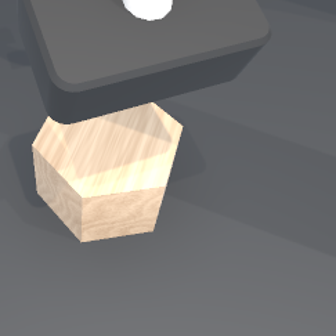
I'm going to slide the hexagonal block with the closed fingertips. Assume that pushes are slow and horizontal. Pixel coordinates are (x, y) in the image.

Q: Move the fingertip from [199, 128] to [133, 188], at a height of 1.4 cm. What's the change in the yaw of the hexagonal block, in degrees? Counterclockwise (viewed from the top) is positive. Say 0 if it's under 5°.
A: -31
